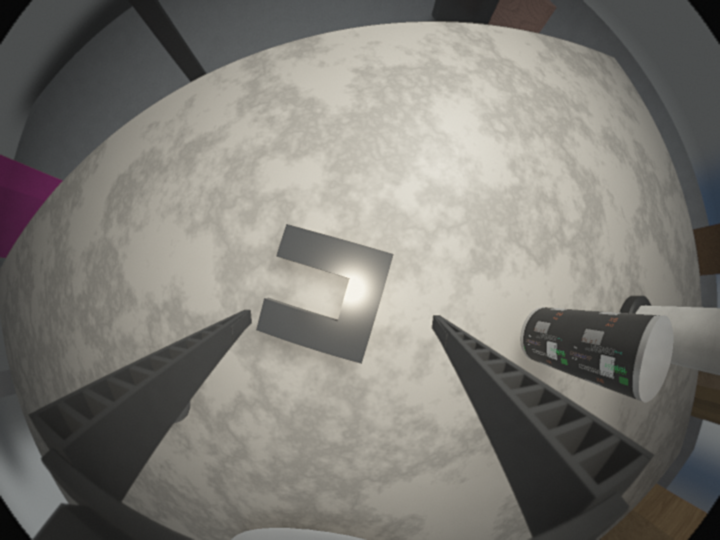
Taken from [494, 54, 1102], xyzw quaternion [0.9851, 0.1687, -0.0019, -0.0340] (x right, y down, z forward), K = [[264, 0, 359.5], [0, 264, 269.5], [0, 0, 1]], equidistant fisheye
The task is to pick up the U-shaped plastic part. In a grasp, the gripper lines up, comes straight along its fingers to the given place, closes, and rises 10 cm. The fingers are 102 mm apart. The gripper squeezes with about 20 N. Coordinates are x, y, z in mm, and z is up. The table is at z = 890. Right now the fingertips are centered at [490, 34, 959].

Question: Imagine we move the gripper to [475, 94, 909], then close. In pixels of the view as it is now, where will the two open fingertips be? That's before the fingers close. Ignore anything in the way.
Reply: [286, 229] and [419, 231]

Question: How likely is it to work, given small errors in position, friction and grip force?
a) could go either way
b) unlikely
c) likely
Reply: b
